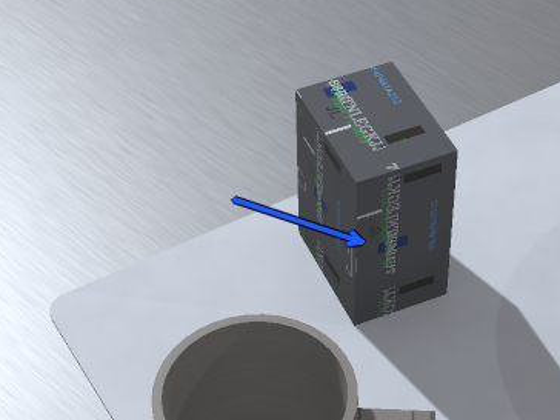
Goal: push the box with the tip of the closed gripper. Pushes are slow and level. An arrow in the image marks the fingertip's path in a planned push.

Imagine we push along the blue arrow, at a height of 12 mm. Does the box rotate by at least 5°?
Yes
